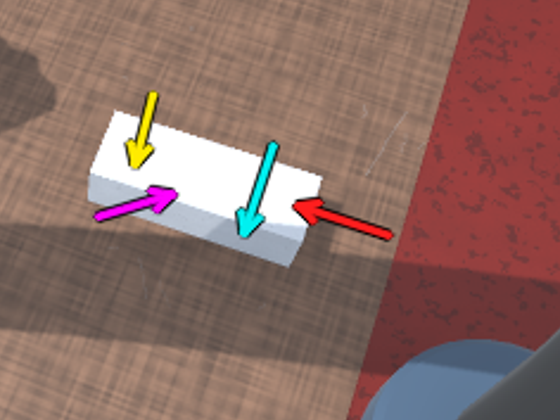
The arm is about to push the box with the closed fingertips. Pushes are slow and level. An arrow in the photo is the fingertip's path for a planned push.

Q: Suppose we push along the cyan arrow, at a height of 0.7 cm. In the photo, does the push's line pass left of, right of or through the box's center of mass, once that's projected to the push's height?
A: Right of it

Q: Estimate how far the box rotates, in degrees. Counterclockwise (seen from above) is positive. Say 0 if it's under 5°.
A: -39
